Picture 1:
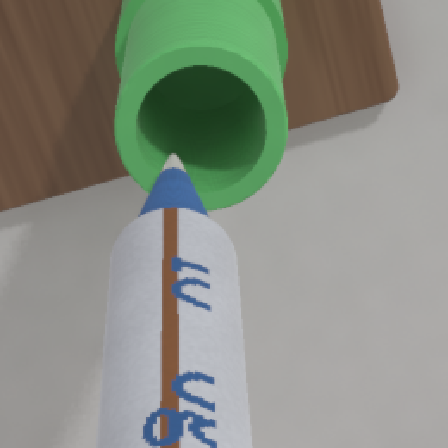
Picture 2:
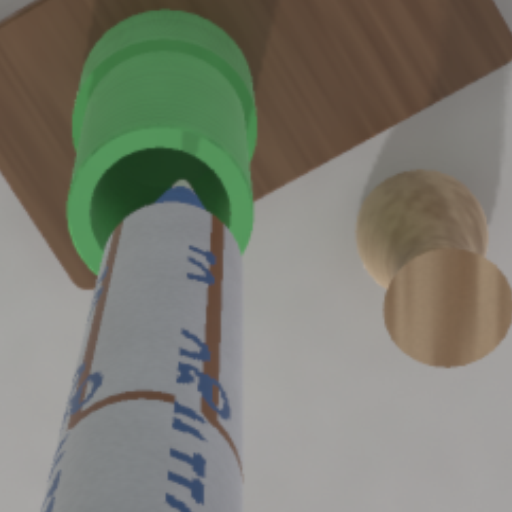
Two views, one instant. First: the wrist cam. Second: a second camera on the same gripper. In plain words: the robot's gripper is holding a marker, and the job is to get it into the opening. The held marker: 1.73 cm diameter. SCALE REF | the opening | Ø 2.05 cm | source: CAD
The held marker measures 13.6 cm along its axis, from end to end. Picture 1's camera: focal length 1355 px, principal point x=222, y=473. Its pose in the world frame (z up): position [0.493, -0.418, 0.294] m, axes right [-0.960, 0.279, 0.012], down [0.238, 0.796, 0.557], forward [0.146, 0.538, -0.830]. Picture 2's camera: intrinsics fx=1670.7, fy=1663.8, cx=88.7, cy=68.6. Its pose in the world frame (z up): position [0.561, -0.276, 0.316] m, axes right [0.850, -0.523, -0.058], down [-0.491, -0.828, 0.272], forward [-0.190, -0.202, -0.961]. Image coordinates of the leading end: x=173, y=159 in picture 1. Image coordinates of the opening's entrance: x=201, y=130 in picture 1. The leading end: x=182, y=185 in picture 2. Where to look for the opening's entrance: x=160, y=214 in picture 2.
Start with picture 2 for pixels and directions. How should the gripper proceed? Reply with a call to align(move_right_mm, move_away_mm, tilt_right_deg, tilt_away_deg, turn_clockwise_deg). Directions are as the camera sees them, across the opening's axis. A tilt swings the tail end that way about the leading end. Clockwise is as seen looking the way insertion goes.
align(-3.1, 5.1, 2, 3, 0)
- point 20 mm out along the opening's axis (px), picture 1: x=201, y=179
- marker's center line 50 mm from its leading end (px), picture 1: x=173, y=322
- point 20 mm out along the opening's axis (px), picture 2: x=157, y=267
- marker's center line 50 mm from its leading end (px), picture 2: x=166, y=314
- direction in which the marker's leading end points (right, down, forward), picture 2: [0.09, -0.23, 0.97]
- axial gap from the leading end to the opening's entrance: 1.6 mm
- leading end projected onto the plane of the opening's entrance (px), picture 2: x=182, y=181
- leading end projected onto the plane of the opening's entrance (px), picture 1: x=173, y=155

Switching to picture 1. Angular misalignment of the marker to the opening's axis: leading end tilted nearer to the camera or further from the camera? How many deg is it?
nearer, 3 degrees

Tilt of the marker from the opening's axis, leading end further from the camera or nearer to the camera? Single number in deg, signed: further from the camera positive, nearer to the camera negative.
-3

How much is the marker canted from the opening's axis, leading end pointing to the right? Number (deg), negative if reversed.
-1

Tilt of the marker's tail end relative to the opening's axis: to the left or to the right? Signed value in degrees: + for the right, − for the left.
1
